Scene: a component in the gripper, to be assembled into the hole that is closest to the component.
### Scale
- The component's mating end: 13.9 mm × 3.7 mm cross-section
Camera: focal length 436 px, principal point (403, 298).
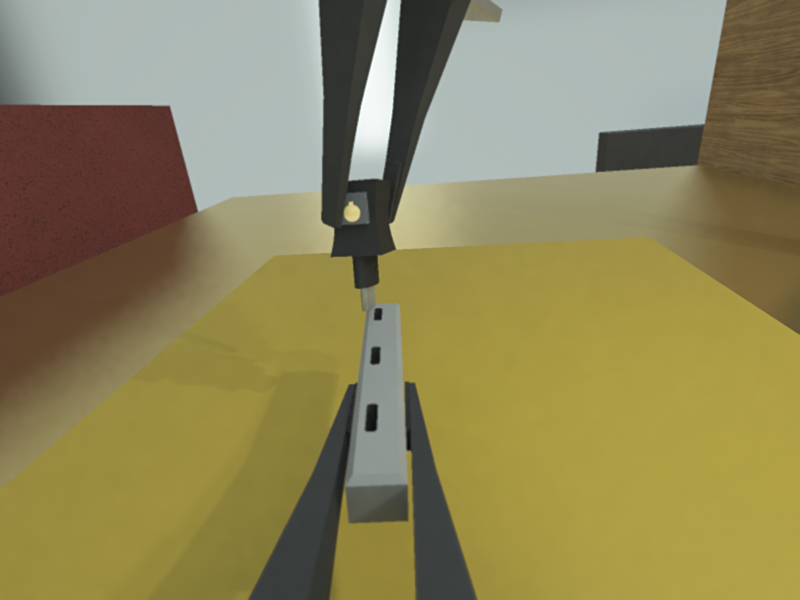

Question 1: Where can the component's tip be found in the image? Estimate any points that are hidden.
(369, 308)

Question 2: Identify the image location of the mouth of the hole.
(378, 314)

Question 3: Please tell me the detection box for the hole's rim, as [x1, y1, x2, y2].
[373, 308, 382, 320]

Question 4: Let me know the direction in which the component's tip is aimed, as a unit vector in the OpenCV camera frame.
[0.06, 0.98, 0.19]

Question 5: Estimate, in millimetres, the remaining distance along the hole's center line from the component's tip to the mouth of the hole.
3.0 mm

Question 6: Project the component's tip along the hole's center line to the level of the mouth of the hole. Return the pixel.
(369, 314)

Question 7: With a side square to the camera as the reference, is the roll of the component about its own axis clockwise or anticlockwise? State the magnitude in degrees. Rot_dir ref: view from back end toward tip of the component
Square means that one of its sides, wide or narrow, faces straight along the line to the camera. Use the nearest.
Clockwise, 17.6°

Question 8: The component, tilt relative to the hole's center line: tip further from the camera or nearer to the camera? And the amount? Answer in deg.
Nearer, 12.6°

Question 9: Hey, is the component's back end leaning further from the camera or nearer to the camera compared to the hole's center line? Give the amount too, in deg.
Further, 12.6°

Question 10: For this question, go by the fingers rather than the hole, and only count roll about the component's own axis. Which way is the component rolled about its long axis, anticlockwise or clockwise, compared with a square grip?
Anticlockwise

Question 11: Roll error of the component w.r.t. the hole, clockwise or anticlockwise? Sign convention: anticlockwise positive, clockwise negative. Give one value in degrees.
-13.2
